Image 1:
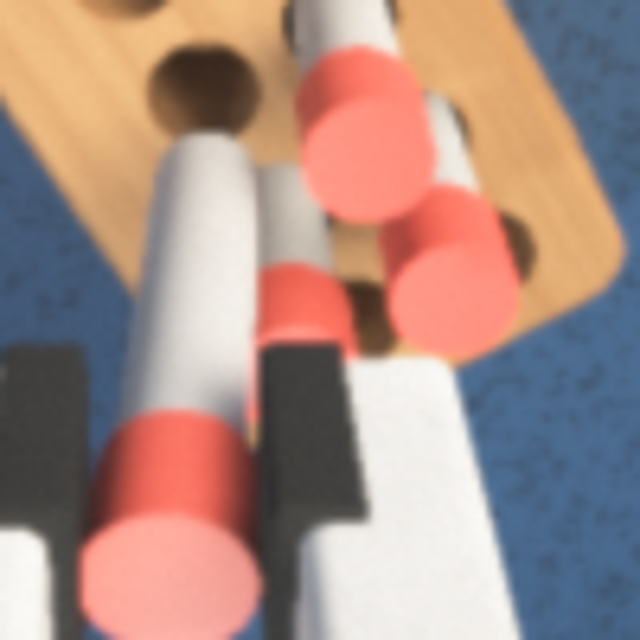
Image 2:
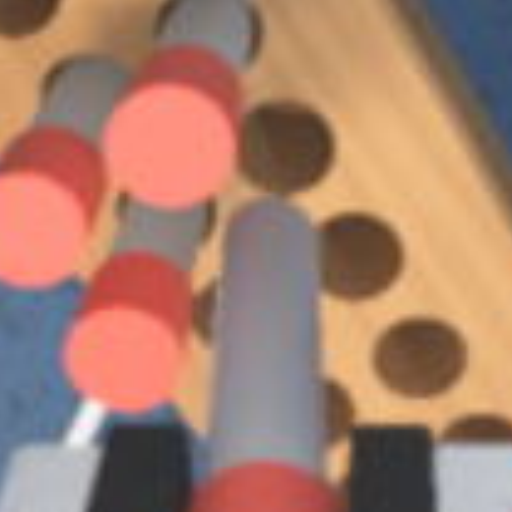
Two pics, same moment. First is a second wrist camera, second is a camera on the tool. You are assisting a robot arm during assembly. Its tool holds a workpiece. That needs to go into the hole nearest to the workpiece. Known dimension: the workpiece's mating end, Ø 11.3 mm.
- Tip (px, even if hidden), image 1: [207, 176]
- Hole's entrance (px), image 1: [203, 94]
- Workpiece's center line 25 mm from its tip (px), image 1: [196, 290]
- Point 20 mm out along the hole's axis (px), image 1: [204, 166]
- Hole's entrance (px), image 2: [283, 148]
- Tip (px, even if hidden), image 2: [270, 235]
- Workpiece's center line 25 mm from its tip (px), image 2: [267, 341]
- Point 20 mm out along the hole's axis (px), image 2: [274, 211]
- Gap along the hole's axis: 24.6 mm
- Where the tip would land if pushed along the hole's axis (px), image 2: [281, 155]
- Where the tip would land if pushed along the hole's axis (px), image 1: [205, 86]
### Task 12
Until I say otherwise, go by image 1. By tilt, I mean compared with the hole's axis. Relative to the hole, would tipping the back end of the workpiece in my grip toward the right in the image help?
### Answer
Yes
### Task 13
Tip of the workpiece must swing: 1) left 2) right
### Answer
1
